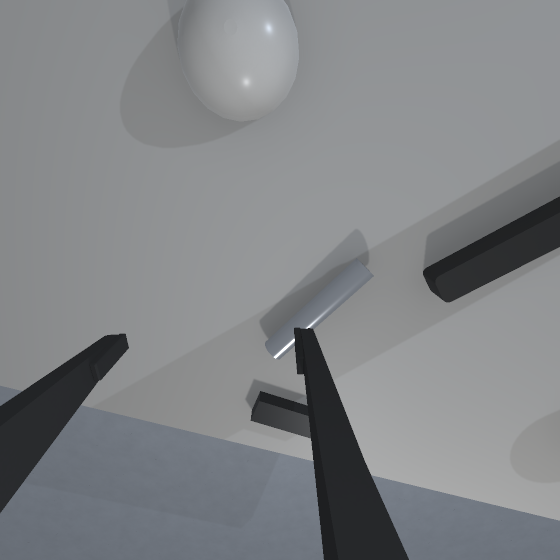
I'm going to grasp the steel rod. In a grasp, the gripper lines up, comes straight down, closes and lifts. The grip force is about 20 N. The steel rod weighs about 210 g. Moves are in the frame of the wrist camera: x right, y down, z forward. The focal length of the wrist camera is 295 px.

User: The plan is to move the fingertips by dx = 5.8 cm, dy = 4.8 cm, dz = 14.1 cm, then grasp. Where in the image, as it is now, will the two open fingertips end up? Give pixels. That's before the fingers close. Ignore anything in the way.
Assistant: (280, 362) and (354, 360)

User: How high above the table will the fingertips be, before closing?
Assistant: 0.7 cm

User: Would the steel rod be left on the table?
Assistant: Yes.

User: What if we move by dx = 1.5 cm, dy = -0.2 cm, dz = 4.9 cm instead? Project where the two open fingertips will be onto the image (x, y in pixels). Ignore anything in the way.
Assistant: (202, 317) and (318, 314)

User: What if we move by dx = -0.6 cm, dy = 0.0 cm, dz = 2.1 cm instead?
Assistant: (137, 330) and (277, 326)

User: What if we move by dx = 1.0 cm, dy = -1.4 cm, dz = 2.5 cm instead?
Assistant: (177, 298) and (313, 293)

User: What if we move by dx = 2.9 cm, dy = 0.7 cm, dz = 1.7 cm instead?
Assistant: (214, 348) and (358, 343)

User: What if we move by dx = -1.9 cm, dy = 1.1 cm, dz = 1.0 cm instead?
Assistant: (93, 362) and (245, 357)

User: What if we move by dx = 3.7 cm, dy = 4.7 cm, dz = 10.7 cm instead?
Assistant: (252, 374) and (337, 371)

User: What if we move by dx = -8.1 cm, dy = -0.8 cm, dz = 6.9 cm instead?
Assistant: (53, 304) and (155, 301)

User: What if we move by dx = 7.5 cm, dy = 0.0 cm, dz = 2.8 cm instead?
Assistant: (316, 328) and (449, 323)
